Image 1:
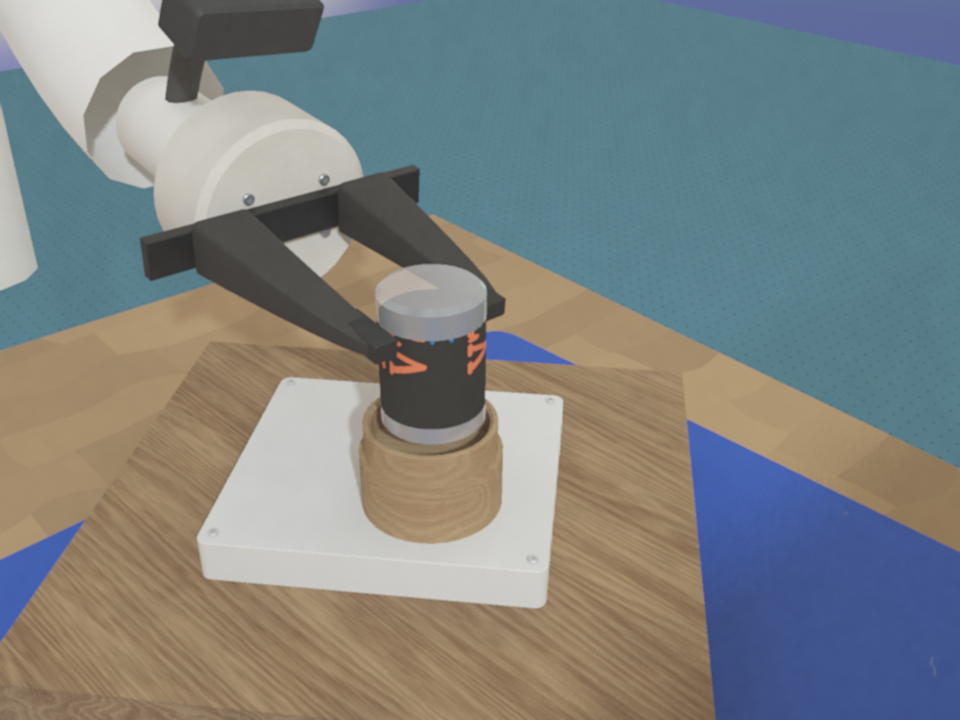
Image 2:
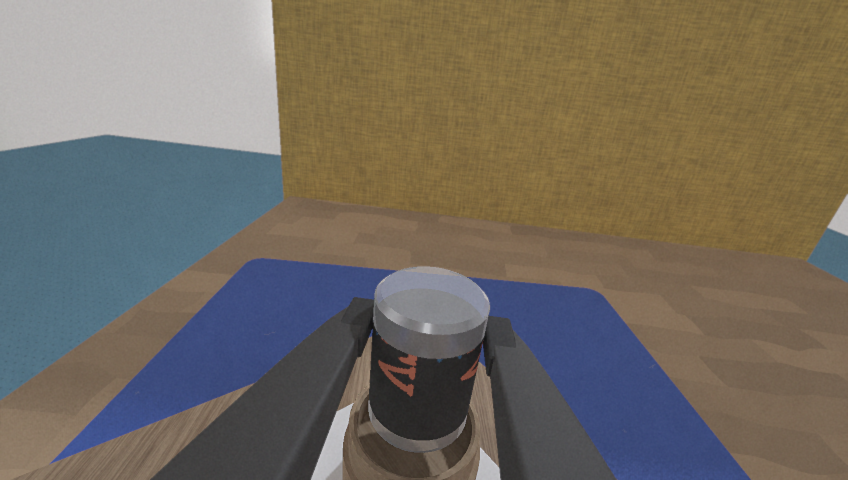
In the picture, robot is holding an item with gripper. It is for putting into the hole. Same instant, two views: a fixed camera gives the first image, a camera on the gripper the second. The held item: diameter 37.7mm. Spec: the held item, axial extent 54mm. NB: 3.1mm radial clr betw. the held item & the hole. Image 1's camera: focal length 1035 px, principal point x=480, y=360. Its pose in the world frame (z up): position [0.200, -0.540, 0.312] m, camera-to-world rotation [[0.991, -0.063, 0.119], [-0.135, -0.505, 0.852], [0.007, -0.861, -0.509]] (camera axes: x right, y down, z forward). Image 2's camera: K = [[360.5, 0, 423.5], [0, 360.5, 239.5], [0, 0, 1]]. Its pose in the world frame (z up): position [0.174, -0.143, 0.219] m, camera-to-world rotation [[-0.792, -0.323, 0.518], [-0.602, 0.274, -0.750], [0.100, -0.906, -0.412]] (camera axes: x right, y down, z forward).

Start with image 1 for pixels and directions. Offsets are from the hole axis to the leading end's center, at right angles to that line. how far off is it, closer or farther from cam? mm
closer, 2.2 mm
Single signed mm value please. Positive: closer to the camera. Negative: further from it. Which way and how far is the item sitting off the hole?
2.2
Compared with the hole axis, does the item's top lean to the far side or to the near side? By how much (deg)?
0.1 deg to the near side
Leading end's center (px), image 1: x=433, y=418
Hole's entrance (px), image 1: x=430, y=418
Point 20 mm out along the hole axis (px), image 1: x=429, y=371
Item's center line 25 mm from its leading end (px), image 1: x=432, y=359
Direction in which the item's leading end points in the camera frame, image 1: [-0.01, 0.86, 0.51]
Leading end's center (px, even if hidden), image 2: x=417, y=409
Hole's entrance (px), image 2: x=415, y=417
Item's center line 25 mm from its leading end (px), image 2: x=424, y=360
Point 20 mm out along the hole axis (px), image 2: x=420, y=378
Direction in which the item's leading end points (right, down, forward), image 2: [-0.10, 0.91, 0.41]
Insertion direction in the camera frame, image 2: [-0.10, 0.91, 0.41]
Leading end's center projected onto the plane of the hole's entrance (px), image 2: x=417, y=412
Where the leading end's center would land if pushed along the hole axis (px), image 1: x=433, y=421
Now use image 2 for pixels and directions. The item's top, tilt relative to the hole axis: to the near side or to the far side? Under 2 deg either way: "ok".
ok
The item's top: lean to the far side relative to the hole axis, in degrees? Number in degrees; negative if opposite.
0.1
